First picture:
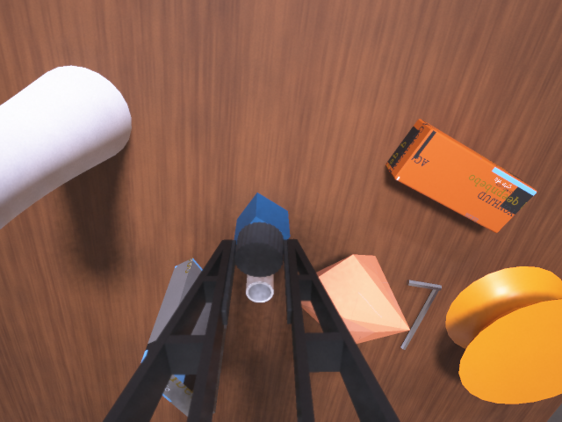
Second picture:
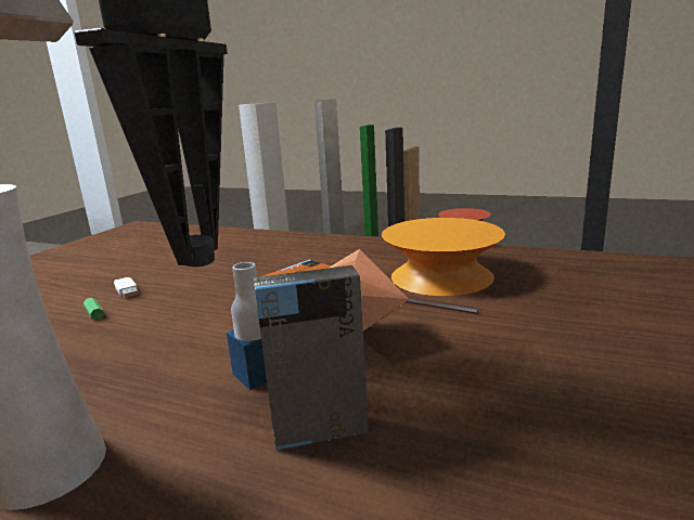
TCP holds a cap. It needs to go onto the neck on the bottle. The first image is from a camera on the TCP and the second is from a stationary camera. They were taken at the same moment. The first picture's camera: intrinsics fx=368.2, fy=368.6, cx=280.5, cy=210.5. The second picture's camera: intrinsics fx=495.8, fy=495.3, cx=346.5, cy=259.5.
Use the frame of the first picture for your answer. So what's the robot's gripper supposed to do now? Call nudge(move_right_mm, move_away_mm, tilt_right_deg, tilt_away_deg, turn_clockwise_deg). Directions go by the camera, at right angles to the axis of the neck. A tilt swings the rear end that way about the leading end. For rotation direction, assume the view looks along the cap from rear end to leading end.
nudge(0.3, 32.4, 3, -8, 0)
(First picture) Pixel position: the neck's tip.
[259, 292]
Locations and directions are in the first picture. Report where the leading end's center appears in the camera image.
[260, 239]
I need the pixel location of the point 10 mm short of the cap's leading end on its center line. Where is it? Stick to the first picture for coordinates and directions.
[259, 255]
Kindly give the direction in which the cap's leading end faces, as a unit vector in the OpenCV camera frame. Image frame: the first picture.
[0.04, -0.61, 0.80]
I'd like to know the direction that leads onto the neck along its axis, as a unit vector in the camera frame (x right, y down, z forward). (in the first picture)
[-0.03, -0.50, 0.87]
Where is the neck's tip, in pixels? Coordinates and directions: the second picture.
[243, 265]
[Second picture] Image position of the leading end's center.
[197, 260]
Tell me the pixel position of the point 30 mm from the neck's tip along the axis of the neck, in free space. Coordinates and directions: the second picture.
[237, 216]
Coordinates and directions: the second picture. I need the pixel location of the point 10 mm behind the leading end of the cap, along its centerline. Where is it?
[196, 245]
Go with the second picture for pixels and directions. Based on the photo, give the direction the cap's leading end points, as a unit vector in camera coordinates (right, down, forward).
[-0.05, 0.91, 0.42]
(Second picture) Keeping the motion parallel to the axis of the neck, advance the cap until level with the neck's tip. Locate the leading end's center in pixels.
[198, 262]
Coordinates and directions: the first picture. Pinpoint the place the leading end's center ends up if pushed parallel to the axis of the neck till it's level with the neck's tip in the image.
[261, 237]
